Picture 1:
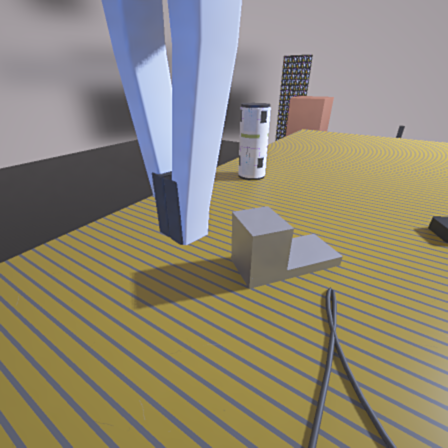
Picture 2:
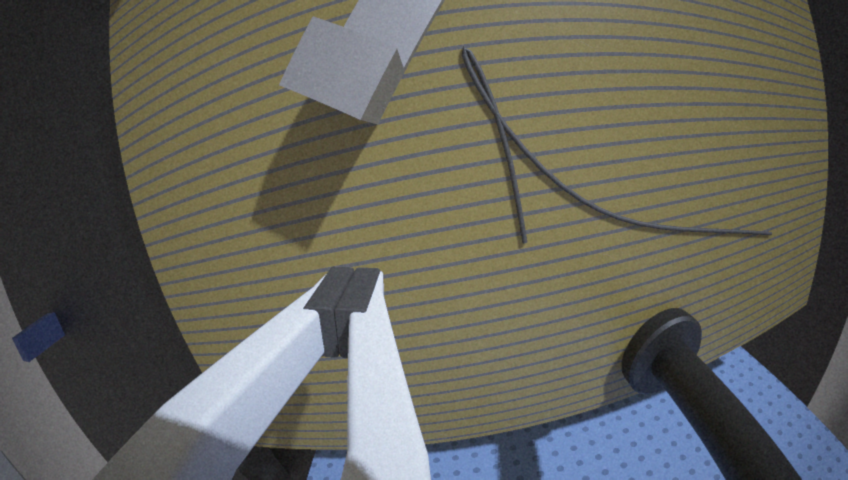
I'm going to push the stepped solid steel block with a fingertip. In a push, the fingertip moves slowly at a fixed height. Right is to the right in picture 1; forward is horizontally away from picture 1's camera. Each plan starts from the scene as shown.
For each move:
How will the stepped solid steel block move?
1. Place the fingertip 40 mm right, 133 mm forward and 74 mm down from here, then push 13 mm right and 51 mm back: It slides, and turns counterclockwise by about 35° (seen from above).
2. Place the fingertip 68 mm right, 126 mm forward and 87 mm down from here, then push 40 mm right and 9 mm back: It slides, and turns clockwise by about 20° (seen from above).
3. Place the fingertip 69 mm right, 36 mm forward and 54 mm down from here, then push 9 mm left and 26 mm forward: It slides, and turns clockwise by about 15° (seen from above).
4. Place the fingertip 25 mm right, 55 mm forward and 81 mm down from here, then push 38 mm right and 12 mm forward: It slides, and turns counterclockwise by about 30° (seen from above).
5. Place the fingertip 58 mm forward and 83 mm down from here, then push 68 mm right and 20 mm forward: It slides, and turns counterclockwise by about 30° (seen from above).
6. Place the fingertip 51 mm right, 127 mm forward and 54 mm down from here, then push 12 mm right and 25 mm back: It slides along with almost no turn.
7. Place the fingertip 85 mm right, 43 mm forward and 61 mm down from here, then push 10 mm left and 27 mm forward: It slides along with almost no turn.
